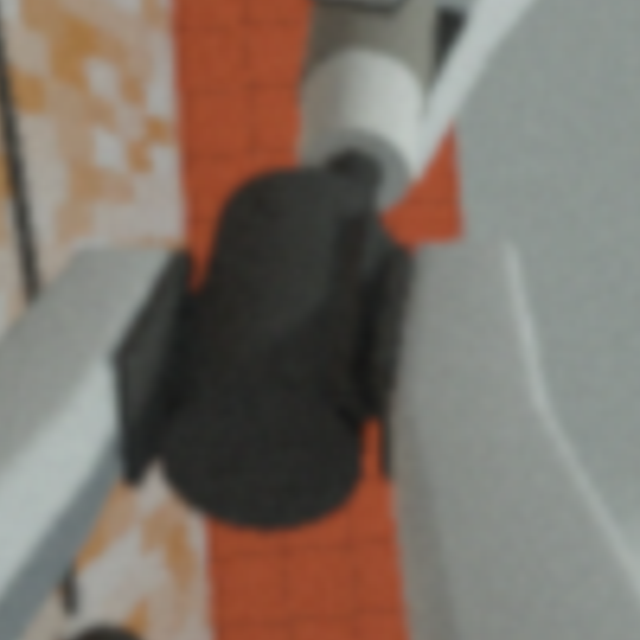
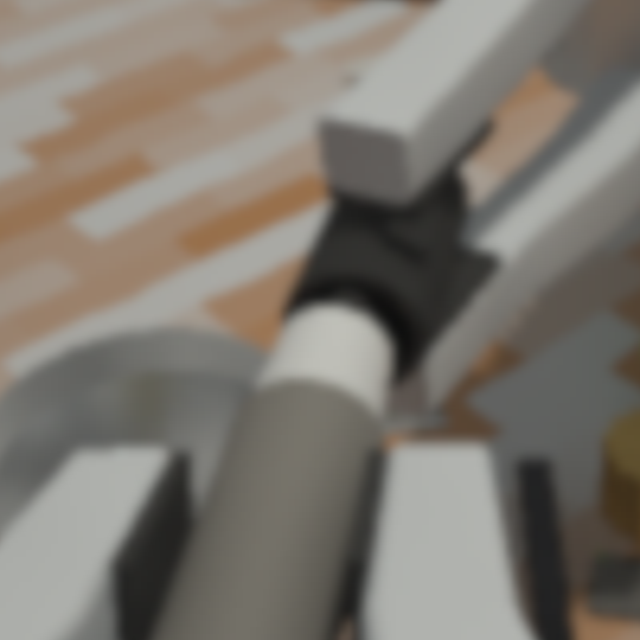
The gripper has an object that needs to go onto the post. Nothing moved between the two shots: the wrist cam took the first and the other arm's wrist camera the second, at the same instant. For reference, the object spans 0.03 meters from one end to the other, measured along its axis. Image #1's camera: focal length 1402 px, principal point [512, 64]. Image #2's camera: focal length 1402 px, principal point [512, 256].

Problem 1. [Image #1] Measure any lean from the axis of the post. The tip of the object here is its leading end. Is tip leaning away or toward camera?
away
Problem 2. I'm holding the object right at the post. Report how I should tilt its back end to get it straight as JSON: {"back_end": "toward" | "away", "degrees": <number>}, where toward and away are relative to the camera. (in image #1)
{"back_end": "away", "degrees": 3}
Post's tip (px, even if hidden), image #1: [347, 227]
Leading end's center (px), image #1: [301, 232]
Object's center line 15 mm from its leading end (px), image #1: [283, 337]
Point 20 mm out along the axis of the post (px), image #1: [328, 380]
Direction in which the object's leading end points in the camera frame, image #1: [-0.01, -0.53, 0.85]
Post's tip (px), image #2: [349, 305]
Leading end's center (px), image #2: [353, 334]
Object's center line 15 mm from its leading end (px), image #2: [382, 259]
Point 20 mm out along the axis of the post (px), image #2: [377, 209]
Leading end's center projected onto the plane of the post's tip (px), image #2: [352, 338]
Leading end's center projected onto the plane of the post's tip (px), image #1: [302, 228]
